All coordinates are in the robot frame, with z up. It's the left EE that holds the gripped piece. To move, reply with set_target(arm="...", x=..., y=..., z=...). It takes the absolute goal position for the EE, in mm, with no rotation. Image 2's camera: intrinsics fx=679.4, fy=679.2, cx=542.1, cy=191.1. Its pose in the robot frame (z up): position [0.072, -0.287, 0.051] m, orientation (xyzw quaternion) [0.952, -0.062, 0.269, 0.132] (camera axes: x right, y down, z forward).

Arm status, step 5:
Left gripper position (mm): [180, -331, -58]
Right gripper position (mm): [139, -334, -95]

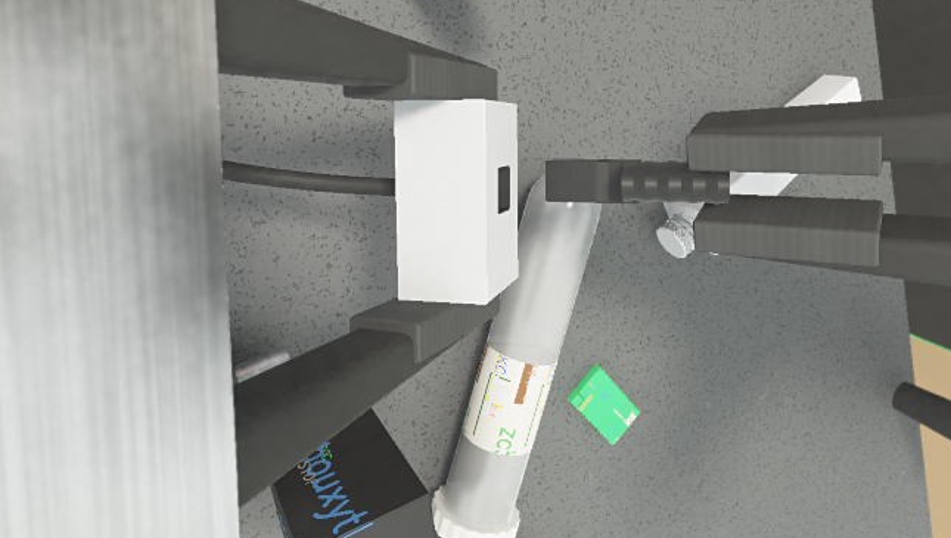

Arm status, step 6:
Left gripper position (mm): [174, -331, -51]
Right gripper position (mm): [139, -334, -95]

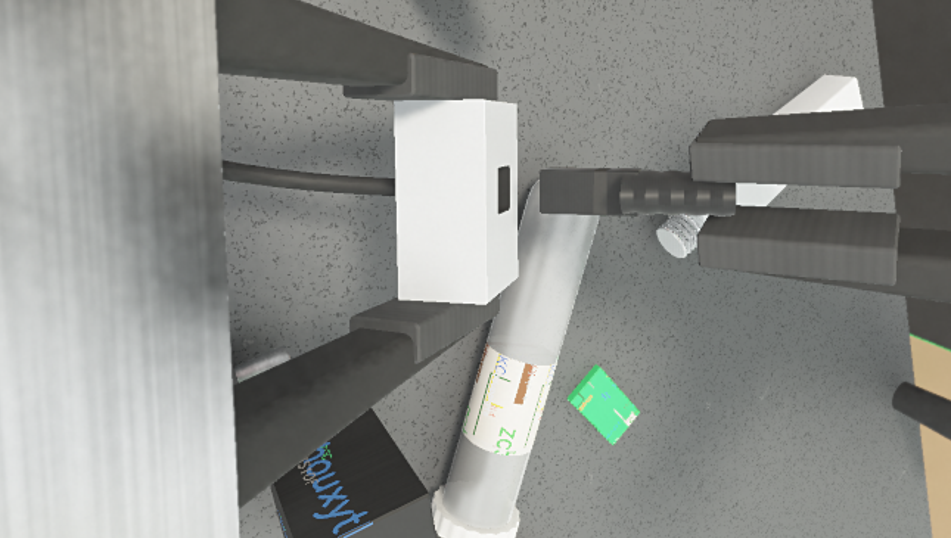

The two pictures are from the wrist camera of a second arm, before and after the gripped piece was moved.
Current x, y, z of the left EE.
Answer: [174, -331, -51]
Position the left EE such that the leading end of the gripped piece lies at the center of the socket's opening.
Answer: set_target(arm="left", x=167, y=-331, z=-58)
